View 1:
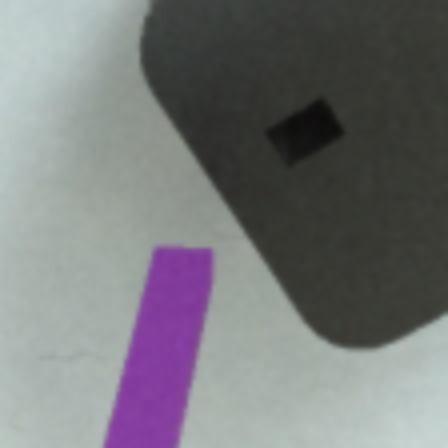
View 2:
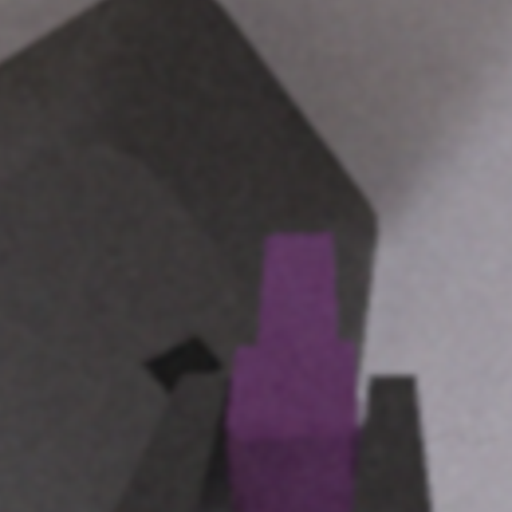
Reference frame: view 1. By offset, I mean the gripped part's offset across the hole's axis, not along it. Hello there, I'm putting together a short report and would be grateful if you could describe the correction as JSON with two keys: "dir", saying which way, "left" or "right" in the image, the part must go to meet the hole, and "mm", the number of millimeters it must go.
{"dir": "right", "mm": 15.2}
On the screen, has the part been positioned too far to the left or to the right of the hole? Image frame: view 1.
It has been positioned too far to the left.
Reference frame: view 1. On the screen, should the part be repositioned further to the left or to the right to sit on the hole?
It should be repositioned further to the right.
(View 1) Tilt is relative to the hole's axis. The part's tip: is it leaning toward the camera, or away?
toward
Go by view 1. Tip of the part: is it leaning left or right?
Right.
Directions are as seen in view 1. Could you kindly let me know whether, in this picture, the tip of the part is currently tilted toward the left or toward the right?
The tip is tilted toward the right.
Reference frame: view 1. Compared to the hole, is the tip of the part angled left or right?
Right.
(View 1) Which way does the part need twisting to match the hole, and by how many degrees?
Counterclockwise, 32°
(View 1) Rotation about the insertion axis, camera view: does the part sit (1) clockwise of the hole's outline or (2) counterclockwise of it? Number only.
1
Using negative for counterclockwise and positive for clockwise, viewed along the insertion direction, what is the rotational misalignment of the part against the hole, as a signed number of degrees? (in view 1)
+32°
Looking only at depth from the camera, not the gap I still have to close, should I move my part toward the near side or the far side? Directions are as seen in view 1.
Toward the near side.
